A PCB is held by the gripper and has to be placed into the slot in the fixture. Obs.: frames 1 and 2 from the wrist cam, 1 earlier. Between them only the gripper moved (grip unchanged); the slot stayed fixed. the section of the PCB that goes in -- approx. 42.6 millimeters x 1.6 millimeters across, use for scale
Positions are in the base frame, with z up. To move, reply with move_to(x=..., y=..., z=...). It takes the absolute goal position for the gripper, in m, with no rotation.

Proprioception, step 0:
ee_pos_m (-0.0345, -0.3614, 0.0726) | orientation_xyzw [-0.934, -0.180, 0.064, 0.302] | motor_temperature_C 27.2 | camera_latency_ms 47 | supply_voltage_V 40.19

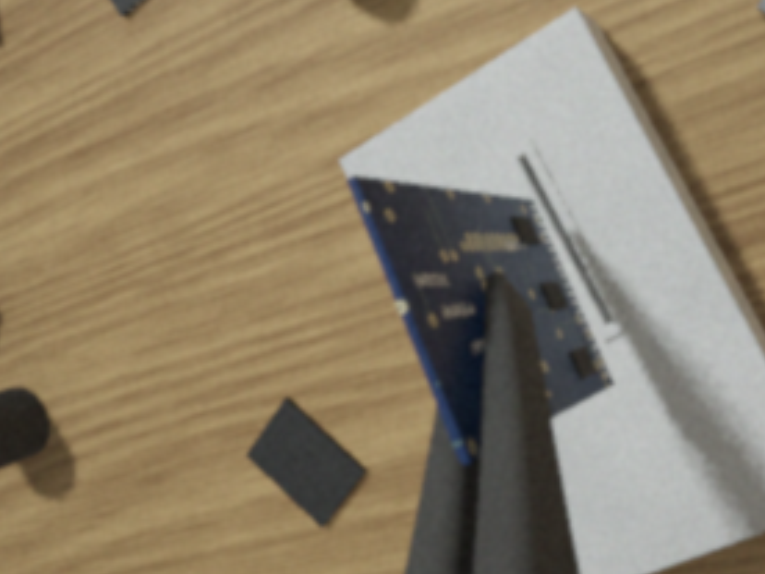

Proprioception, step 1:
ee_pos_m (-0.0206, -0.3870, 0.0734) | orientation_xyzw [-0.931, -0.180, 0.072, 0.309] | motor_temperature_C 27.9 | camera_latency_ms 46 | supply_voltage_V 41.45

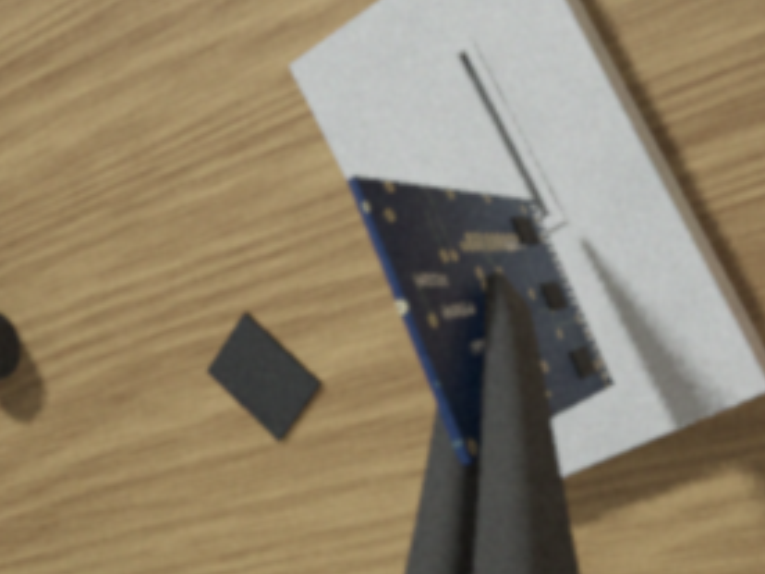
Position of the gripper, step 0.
(-0.0345, -0.3614, 0.0726)
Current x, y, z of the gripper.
(-0.0206, -0.3870, 0.0734)
